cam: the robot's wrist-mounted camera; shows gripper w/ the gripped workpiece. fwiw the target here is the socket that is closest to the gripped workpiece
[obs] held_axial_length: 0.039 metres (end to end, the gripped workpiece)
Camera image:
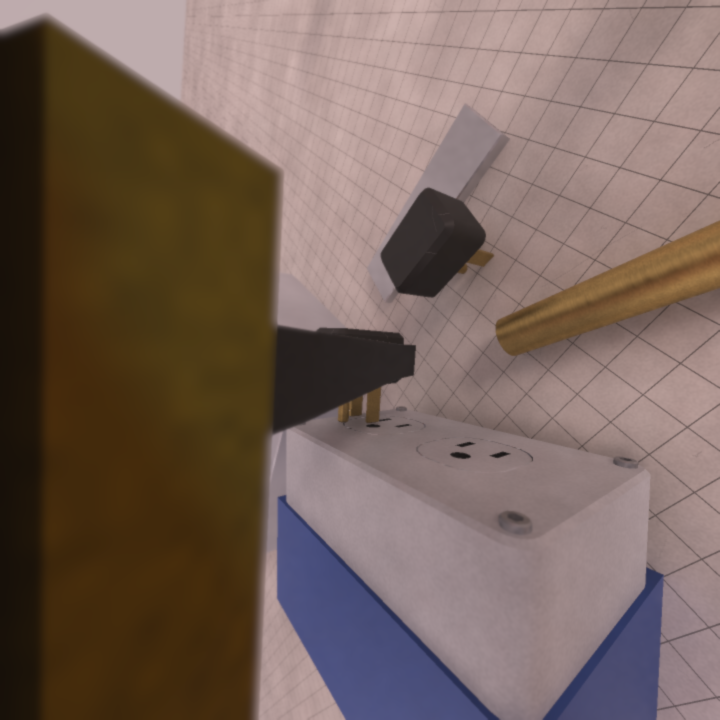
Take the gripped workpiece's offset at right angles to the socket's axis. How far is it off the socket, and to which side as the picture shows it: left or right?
13.0 mm to the left

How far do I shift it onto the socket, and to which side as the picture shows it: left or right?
13.0 mm to the right

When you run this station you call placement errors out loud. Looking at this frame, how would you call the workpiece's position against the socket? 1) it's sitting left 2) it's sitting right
1

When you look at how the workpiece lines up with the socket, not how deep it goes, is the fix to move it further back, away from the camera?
No

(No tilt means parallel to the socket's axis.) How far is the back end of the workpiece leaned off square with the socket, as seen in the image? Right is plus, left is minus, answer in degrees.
2.8°

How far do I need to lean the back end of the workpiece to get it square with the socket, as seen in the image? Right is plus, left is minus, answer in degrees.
-2.8°
